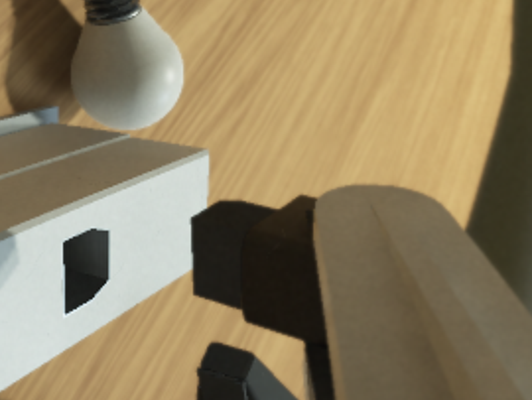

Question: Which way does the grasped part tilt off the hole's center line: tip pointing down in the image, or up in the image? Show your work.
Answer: Tip at (215, 240)
10 mm back along its center line: (271, 255)
If it were straight, that would be at (274, 253)
The difference has a component of 3.5 px down in the image
At about 6.69 px/mm, that's 3.5 / 6.69 = 0.5 mm
Its tail end leans asin(0.5 / 10) = 3° that way, so its tip points up in the image
Answer: Up

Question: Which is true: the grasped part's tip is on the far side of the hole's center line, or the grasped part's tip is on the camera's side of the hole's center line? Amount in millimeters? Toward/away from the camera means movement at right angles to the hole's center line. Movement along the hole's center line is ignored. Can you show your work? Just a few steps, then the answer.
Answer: Tip at (215, 240), hole at (87, 266)
Gap along the axis ≈ 25.0 mm
Pushed straight in, it lands at (83, 212)
Its miss has a component of 15.8 px towards the camera
Scale that way ≈ 3.18 px/mm
Offset = 15.8 / 3.18 = 5.0 mm
Answer: 5.0 mm to the camera's side

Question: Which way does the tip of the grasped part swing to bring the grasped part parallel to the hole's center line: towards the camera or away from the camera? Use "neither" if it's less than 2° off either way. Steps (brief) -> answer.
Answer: If it were straight, the grasped part would be seen about 66° from end-on
It's seen about 59° from end-on
Its tail end leans 66 - 59 = 7° towards the camera, so its tip points away from the camera
Answer: Towards

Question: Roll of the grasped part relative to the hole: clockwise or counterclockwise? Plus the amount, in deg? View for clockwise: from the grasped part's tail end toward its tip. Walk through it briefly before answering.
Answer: Across its tip, its midline runs from (214, 202) to (216, 277)
Matched to the hole, that would run from (217, 200) to (213, 279)
So it's rolled about 7° counterclockwise
Answer: 7° counterclockwise

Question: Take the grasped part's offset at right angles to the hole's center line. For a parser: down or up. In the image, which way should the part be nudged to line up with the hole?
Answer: down

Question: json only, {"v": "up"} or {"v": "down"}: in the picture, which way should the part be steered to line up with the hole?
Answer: {"v": "down"}
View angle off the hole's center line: 57°
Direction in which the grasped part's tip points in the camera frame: [-0.82, -0.23, 0.53]
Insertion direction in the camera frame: [-0.88, -0.19, 0.43]
